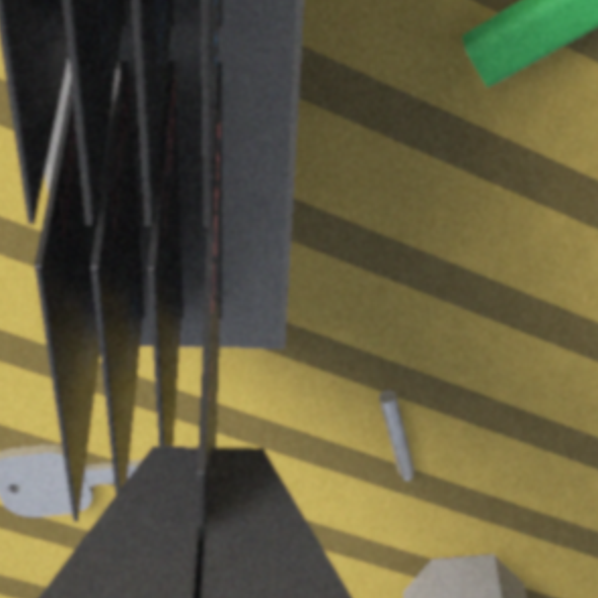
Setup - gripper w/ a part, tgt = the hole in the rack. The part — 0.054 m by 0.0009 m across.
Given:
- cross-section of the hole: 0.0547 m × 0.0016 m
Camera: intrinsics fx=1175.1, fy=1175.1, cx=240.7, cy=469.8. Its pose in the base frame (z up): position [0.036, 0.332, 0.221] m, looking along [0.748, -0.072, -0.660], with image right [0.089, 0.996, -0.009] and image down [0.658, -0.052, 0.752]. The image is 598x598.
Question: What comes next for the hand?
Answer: It's lined up and straight, so guide it straight in.
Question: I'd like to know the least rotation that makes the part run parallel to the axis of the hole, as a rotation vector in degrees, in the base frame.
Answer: [0, 0, 0]
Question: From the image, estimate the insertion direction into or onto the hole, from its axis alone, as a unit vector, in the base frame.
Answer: [0.00, 0.00, -1.00]
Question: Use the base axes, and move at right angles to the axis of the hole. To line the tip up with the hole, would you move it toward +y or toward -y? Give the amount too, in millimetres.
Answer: 0 mm
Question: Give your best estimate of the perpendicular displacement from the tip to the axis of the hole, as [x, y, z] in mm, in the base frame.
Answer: [0.1, -0.1, 0.0]
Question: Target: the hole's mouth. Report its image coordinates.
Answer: x=217, y=203
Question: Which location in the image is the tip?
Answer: x=217, y=208
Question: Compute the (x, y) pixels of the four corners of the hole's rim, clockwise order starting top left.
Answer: x=211, y=65, x=222, y=65, x=222, y=316, x=213, y=316
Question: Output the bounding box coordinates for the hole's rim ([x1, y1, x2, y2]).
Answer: [211, 65, 222, 316]
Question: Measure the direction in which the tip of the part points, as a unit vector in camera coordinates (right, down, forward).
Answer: [0.01, -0.75, 0.66]
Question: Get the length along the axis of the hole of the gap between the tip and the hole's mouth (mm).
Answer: 2
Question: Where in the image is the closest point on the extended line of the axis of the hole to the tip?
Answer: x=217, y=208
